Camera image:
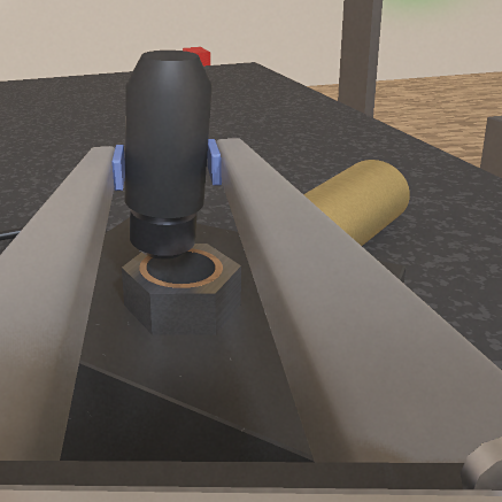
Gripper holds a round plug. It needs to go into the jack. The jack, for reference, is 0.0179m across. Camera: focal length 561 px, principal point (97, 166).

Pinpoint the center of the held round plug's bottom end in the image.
(162, 247)
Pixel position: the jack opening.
(180, 266)
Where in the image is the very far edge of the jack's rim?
(179, 250)
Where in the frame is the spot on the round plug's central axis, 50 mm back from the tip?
(169, 61)
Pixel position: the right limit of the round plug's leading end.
(184, 248)
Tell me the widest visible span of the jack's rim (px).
69 px
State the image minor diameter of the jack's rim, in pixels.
33 px
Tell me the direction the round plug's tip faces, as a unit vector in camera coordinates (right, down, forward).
[0.01, 0.93, 0.38]
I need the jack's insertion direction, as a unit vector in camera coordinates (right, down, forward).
[0.07, 0.95, 0.31]
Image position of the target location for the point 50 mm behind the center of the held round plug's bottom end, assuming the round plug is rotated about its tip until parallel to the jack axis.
(154, 59)
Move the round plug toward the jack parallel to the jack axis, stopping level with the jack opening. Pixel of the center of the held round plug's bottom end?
(162, 257)
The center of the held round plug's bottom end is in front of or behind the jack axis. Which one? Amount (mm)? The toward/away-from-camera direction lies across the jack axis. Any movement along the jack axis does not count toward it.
behind, 5.2 mm
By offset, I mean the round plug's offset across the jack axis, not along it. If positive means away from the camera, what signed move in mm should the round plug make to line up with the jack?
-5.2 mm
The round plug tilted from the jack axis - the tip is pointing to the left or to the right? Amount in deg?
left, 4.2°
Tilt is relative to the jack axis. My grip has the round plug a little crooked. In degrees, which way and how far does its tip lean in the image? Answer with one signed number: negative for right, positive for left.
4.2°
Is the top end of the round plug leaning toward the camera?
Yes
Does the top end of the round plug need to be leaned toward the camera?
No
